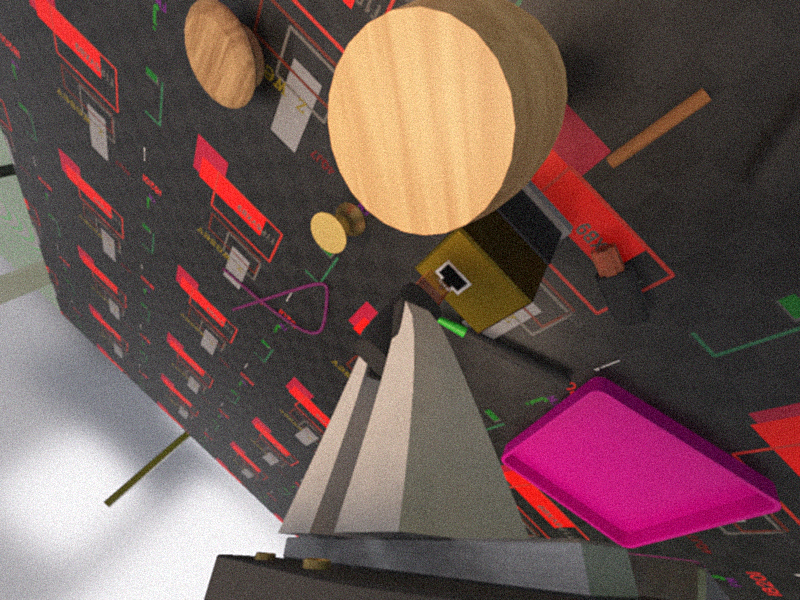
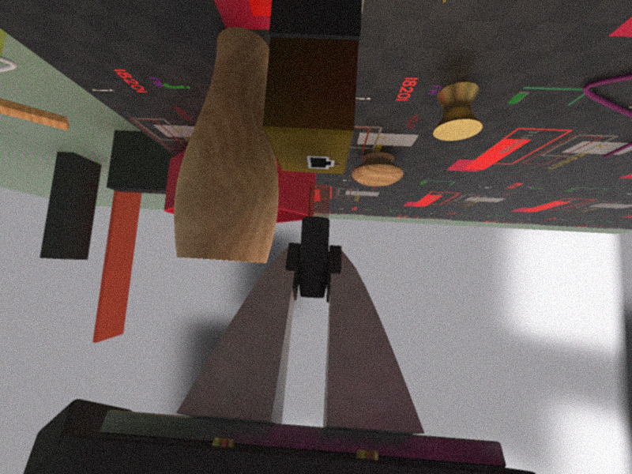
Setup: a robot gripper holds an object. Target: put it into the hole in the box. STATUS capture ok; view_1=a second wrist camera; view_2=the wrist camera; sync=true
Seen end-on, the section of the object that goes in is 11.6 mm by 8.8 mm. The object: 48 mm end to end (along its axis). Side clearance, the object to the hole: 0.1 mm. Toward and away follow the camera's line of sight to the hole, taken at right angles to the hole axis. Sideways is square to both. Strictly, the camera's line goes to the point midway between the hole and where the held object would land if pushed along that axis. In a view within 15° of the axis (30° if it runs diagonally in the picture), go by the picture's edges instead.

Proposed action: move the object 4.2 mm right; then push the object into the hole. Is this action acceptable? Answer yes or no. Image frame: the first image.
Yes. It's already straight, so go ahead.
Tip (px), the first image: x=436, y=282
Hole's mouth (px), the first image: x=453, y=277
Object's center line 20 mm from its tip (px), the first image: x=414, y=309
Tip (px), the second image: x=317, y=187
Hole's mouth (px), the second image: x=318, y=162
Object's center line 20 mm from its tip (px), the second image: x=315, y=231
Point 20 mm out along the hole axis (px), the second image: x=315, y=207
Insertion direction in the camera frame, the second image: [0.06, -0.99, 0.10]
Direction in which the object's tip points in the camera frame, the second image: [0.05, -0.99, 0.12]
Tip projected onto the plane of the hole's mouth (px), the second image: x=319, y=166
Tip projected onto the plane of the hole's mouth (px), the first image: x=445, y=271
